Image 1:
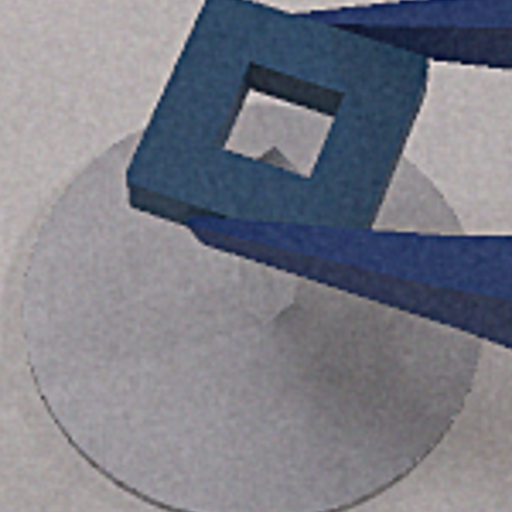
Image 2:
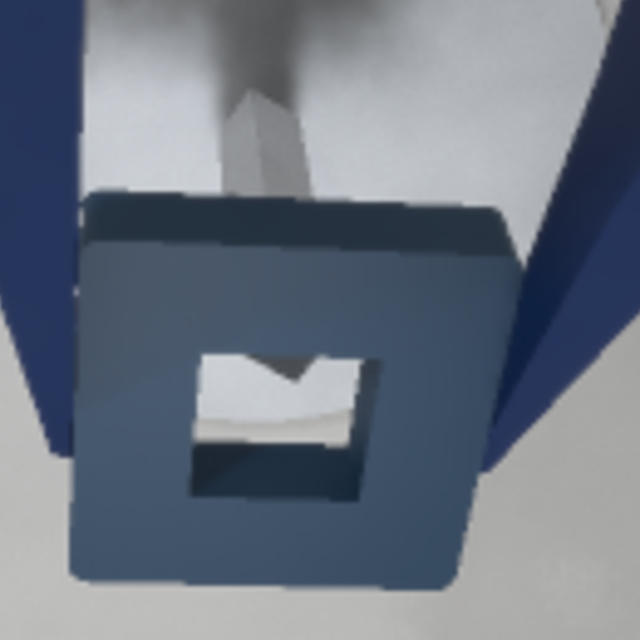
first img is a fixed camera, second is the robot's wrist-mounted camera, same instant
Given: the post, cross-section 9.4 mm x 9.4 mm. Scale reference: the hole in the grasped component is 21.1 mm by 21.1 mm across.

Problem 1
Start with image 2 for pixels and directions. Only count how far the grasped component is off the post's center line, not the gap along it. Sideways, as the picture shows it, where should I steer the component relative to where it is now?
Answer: Further right
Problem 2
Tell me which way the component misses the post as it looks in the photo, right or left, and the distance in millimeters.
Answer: Left, 2.1 millimeters
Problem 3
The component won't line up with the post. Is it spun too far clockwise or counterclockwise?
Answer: It's spun 29° too far counterclockwise.
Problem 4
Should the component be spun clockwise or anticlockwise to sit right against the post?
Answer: clockwise
